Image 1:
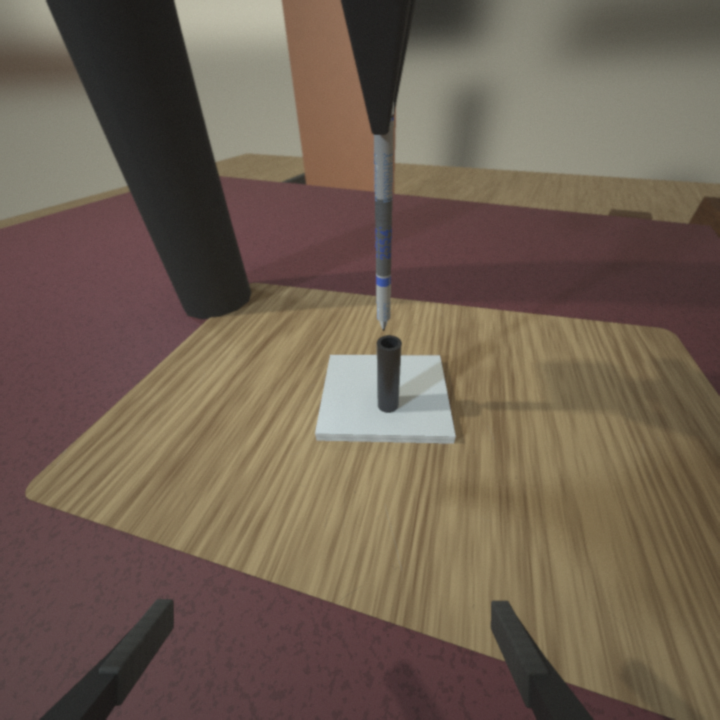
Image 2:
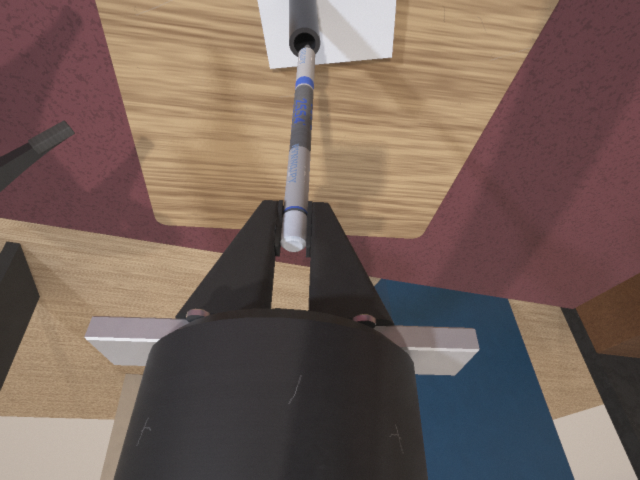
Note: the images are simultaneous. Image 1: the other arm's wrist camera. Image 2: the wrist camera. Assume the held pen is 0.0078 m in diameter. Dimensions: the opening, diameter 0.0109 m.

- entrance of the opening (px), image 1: (389, 342)
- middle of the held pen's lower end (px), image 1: (383, 330)
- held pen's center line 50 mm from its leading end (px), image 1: (383, 254)
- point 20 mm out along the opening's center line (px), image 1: (389, 315)
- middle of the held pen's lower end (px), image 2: (307, 44)
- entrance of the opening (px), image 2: (304, 43)
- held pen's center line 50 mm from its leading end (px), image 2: (303, 107)
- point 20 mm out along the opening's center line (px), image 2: (305, 65)
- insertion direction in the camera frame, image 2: [-0.05, -0.80, 0.60]
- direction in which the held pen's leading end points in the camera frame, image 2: [0.02, -0.80, 0.60]
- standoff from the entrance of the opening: 7.9 mm
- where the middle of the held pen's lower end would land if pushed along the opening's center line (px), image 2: (307, 36)
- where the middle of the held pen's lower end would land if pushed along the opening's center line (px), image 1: (383, 341)
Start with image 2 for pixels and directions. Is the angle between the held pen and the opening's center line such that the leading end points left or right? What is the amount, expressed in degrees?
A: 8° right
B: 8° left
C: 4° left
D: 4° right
D
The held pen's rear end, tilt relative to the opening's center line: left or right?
left
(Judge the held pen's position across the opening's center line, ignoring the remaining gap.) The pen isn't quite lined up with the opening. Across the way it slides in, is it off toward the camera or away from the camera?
toward
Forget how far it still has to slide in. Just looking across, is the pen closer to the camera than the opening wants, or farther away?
closer
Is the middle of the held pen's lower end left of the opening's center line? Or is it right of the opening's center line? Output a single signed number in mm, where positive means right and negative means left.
1.4
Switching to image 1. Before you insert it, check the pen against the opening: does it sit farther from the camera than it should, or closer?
Farther
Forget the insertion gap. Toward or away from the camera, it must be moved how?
Toward the camera
